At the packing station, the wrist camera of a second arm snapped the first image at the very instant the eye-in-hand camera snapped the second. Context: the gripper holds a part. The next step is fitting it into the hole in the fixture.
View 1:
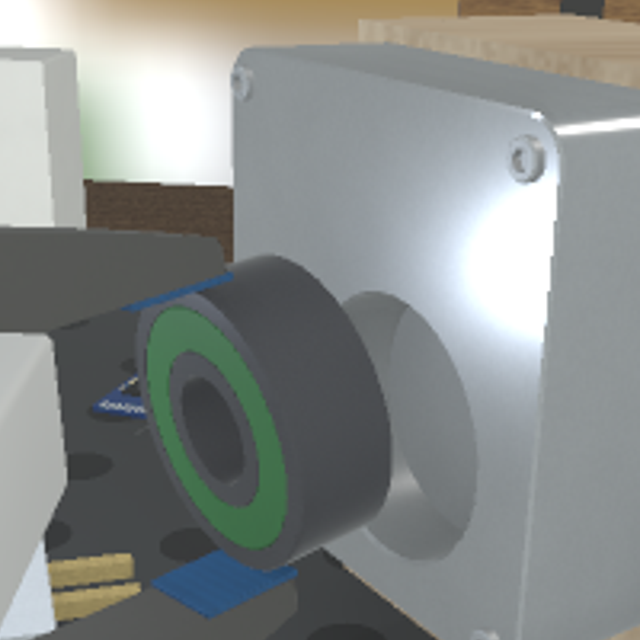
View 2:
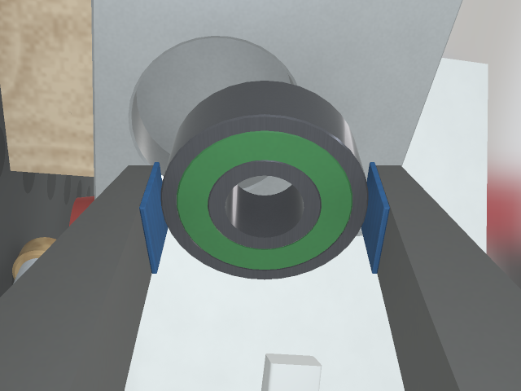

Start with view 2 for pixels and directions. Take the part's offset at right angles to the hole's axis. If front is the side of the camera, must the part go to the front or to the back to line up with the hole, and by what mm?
To the front, 4.3 mm.

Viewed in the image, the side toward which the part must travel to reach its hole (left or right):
Left

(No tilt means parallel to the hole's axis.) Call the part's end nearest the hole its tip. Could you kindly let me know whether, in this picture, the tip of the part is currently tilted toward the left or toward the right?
The tip is tilted toward the right.

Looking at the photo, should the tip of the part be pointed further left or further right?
It should be pointed further left.

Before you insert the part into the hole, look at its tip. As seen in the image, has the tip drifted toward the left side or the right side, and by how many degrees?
The right side, 7.9 degrees

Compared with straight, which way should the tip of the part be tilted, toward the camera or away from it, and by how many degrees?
Away from the camera, 1.6°

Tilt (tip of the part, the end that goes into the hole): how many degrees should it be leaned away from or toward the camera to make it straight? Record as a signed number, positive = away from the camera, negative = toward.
1.6°

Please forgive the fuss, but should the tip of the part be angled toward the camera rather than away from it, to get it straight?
No
